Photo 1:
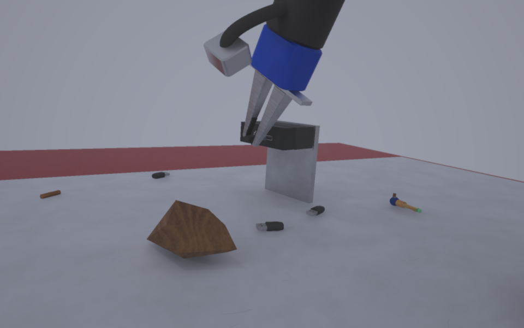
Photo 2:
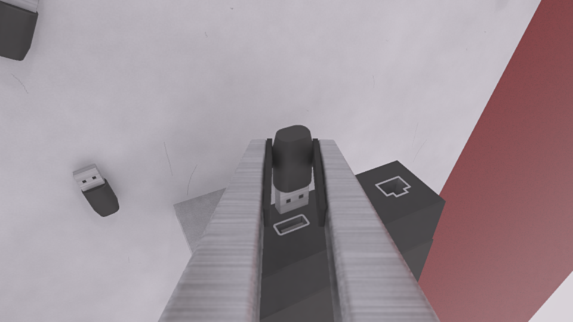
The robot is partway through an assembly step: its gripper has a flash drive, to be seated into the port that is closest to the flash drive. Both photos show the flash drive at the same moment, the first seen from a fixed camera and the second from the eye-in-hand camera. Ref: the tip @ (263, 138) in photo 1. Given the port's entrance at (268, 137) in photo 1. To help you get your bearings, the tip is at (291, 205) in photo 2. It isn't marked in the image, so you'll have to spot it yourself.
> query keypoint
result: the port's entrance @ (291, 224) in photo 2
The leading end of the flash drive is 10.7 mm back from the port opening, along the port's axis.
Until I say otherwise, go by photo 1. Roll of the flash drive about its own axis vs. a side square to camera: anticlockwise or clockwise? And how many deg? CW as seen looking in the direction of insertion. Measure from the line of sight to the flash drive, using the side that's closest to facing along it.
Unclear from this view: probably between 28° clockwise and 13° anticlockwise. I'd look again from closer, or from another side.
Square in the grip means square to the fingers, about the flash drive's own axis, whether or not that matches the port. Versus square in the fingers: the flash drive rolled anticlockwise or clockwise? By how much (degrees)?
27° anticlockwise
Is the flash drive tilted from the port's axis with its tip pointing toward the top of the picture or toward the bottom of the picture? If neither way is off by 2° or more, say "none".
none
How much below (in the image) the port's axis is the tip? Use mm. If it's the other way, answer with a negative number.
0
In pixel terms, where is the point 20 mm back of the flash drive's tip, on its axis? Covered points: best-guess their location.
(253, 138)
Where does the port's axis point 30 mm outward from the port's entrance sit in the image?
(253, 138)
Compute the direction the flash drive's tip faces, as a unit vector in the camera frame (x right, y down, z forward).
[0.72, -0.09, 0.69]
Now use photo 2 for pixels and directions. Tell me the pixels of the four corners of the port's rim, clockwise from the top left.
(274, 225), (302, 215), (308, 223), (280, 234)
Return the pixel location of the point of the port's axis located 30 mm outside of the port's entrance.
(292, 166)
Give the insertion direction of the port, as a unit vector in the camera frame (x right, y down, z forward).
[0.00, 0.78, 0.62]
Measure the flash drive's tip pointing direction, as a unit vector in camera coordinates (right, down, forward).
[0.00, 0.78, 0.62]
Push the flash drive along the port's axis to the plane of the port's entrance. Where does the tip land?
(291, 224)
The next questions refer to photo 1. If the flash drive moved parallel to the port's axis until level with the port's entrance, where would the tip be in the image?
(268, 137)
